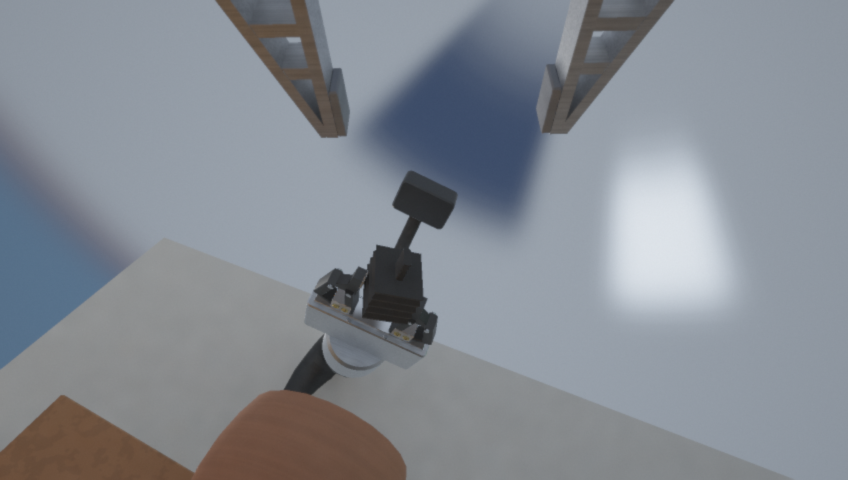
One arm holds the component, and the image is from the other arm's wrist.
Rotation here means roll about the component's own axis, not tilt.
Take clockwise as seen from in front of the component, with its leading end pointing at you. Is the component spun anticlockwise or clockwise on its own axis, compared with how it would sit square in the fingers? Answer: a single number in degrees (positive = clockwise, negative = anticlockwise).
-18
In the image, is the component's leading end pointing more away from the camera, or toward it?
toward
